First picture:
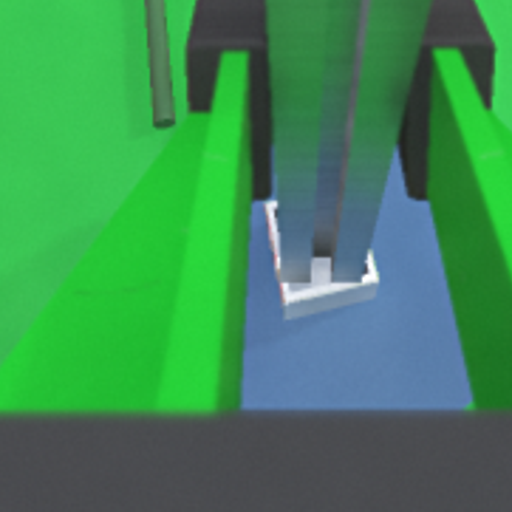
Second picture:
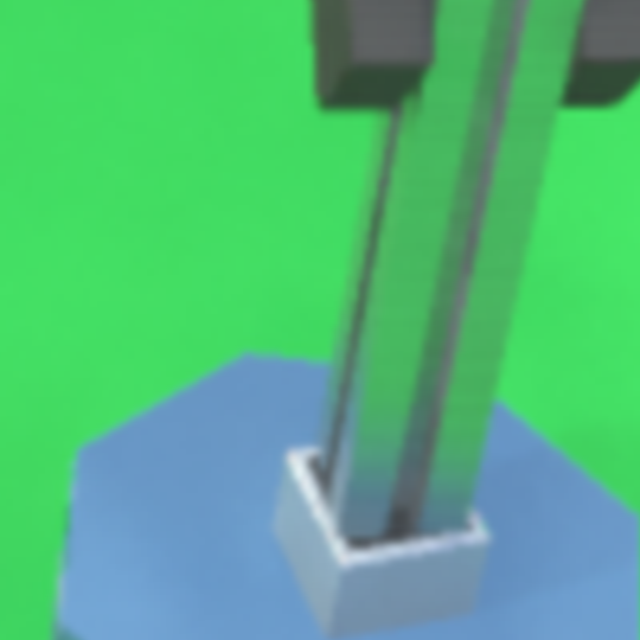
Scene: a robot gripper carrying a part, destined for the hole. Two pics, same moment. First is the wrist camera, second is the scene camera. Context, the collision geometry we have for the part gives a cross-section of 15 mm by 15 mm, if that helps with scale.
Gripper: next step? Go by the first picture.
Twist the part 12 degrees counterclockwise, as seen from its rear end. Then guide it straight in.

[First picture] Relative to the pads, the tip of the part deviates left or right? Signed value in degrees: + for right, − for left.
0
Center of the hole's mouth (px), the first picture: (320,240)
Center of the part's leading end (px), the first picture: (319,238)
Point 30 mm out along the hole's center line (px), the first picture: (323,187)
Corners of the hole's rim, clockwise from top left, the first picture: (273,208), (348,190), (369,274), (289,293)
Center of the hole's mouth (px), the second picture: (387,493)
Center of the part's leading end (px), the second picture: (390,487)
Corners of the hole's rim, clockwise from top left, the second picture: (302,457), (425,435), (473,530), (349,552)
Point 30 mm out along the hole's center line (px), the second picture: (424,317)
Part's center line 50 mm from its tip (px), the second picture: (451,184)
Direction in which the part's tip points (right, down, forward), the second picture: [0.02, 0.71, 0.70]
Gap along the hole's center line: 0.0010 m
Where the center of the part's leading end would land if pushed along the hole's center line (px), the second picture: (388,493)
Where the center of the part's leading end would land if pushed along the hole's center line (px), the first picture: (319,240)
